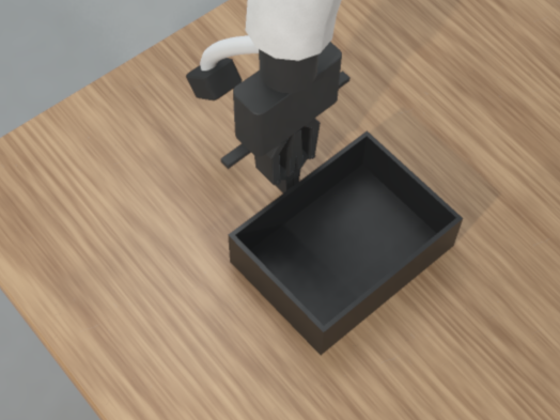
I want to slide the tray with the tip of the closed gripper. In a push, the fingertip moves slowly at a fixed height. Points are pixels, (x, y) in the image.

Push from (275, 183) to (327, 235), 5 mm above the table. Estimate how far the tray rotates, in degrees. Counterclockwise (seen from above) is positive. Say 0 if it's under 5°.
0
